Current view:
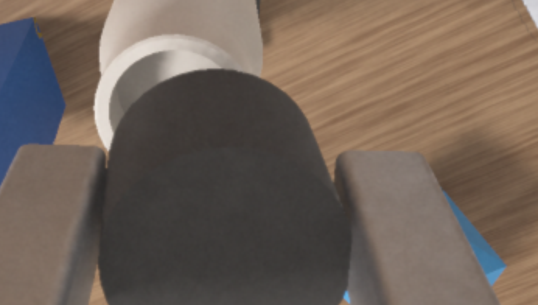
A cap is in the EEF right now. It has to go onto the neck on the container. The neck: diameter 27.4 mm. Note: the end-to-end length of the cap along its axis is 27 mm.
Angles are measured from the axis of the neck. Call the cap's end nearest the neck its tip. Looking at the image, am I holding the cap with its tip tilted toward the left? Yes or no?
Yes

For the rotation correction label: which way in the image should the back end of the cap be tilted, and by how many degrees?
Left, 4°
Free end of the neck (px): (174, 113)
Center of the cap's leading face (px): (212, 166)
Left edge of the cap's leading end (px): (107, 163)
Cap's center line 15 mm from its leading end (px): (219, 216)
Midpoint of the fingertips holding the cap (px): (219, 189)
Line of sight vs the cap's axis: 26°
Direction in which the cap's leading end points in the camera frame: [-0.03, -0.40, 0.92]
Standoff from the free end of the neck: 0.0210 m
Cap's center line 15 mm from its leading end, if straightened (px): (212, 214)
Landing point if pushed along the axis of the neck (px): (213, 114)
